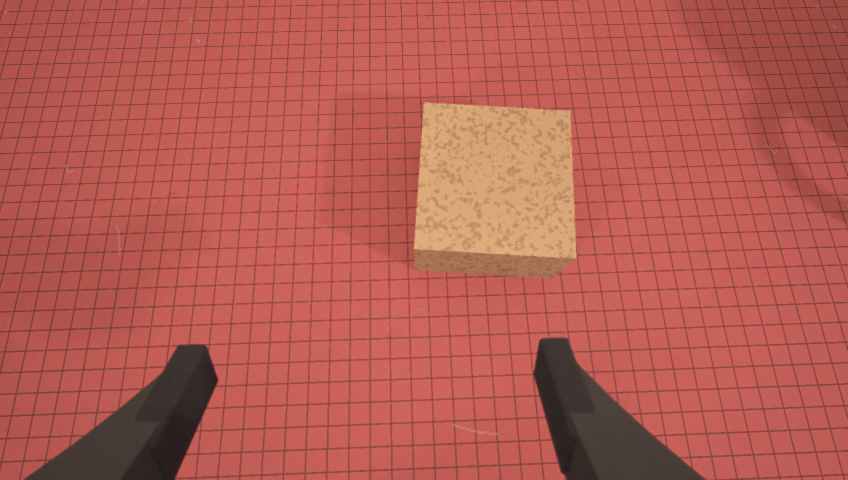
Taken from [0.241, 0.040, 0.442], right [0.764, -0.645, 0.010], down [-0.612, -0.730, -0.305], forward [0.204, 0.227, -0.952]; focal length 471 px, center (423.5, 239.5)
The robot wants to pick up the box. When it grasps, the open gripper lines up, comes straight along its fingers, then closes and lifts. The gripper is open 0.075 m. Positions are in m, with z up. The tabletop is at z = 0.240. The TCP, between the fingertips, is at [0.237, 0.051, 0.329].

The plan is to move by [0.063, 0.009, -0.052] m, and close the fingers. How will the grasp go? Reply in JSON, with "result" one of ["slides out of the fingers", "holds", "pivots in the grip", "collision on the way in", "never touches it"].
{"result": "never touches it"}

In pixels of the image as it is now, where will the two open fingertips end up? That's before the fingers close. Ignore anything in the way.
[405, 236] and [607, 233]

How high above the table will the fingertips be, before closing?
0.037 m

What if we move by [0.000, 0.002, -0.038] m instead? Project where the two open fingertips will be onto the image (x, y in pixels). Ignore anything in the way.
[261, 364] and [502, 360]

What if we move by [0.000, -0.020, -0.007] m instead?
[272, 431] and [588, 425]

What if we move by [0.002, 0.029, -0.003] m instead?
[164, 268] and [460, 263]

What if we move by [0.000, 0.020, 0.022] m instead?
[113, 278] and [493, 272]
